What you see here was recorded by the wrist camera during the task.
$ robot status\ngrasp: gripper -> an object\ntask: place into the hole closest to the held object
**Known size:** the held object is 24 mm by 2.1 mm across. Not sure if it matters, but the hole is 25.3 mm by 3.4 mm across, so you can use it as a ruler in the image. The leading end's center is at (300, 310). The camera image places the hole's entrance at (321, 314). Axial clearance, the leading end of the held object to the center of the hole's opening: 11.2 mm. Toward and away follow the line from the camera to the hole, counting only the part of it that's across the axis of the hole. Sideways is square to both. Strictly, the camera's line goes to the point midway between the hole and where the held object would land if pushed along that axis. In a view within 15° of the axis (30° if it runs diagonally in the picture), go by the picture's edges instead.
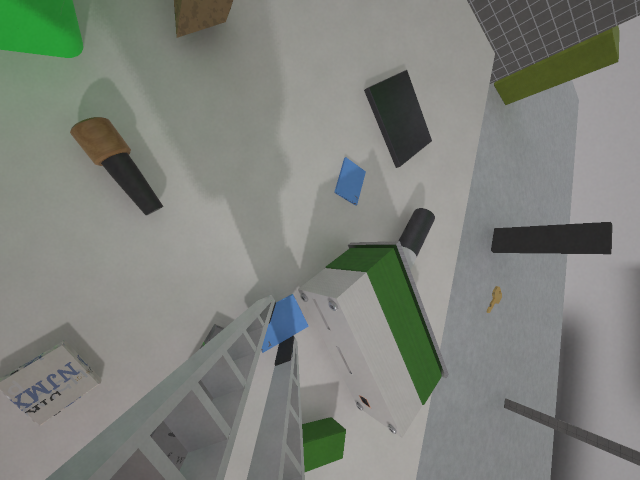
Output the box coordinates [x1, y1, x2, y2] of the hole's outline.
[312, 298, 330, 330]
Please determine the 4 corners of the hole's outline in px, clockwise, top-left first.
(312, 298), (315, 299), (330, 330), (327, 329)
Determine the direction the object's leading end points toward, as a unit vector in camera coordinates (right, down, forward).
[0.87, -0.44, 0.21]
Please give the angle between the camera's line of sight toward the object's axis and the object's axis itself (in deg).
88 degrees
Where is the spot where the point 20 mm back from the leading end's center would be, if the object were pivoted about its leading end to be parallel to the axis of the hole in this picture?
(275, 331)
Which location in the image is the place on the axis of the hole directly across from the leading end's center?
(309, 325)
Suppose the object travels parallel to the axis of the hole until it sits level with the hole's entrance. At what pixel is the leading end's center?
(313, 299)
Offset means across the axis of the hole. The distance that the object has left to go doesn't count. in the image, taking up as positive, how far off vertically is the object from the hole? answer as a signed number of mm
+11 mm
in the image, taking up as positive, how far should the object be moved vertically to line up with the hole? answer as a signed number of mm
-11 mm
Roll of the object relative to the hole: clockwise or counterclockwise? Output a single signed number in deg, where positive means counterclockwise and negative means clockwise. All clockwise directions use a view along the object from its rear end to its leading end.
0
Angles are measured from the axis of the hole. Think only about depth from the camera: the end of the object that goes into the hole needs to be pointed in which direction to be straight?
Away from the camera
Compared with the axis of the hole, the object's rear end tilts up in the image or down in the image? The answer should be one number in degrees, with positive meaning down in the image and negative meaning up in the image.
-11
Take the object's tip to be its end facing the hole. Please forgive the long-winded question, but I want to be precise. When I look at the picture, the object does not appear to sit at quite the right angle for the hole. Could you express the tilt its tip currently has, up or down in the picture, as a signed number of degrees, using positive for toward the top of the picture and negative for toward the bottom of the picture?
-11°
